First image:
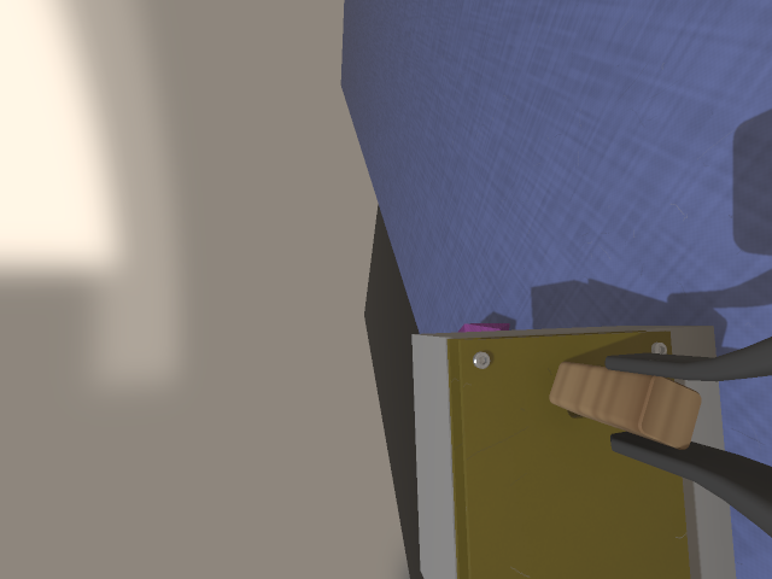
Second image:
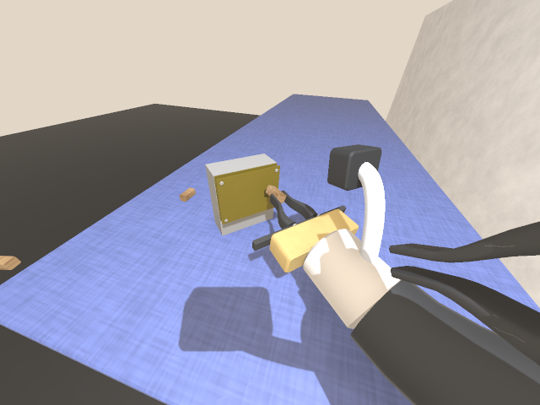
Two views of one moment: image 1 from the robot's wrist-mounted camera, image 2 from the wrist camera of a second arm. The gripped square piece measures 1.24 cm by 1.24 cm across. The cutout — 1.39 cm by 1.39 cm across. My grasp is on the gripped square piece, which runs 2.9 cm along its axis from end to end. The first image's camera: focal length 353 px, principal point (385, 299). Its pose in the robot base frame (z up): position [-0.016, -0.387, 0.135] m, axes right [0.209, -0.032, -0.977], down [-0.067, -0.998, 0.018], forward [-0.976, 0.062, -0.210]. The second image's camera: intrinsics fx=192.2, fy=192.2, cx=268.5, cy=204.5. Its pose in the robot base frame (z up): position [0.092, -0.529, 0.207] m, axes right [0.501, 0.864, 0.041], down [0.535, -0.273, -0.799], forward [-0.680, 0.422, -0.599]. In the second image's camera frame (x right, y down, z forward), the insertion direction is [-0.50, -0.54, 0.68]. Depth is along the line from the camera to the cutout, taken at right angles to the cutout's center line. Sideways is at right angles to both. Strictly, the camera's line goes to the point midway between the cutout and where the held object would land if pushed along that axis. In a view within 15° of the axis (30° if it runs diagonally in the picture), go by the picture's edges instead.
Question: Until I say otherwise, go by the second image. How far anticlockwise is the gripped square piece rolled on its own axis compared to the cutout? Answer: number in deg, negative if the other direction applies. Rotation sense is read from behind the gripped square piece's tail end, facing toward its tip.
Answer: -25

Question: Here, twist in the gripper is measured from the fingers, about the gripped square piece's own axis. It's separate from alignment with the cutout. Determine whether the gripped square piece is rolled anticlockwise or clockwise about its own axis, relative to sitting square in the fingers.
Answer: clockwise

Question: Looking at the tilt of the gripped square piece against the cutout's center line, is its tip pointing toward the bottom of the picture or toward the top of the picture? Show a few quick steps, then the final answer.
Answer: Tip at (270, 189)
20 mm back along its center line: (277, 195)
If it were straight, that would be at (277, 196)
The difference has a component of 0.6 px toward the top of the picture
At about 0.75 px/mm, that's 0.6 / 0.75 = 0.8 mm
Its tail end leans asin(0.8 / 20) = 2° that way, so its tip points toward the bottom of the picture
=> down

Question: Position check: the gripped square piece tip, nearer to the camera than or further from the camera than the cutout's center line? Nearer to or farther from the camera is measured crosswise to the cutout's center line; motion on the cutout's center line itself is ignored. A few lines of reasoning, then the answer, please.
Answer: The second image: tip at (270, 189), cutout at (268, 192)
The first image: tip at (572, 388), cutout at (588, 391)
Let g be the gap along the axis, d the offset away from the second image's camera, and s the offset downward in the second image
s ≈ -5.0 mm
In the second image it looks -1.9 mm out along the axis: 0.7 g + 0.71 d + 0.01 s = -1.9
In the first image it looks 0.1 mm across the axis (down is positive): -0.82 d + 0.57 s = 0.1
Solving: g = 1.0 mm, d = -3.6 mm
=> nearer
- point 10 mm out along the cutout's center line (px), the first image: (617, 398)
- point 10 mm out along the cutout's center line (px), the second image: (272, 196)
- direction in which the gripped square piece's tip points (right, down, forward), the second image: [-0.51, -0.49, 0.70]
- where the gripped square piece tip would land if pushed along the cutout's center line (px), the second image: (269, 188)
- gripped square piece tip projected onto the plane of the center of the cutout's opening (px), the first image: (570, 387)
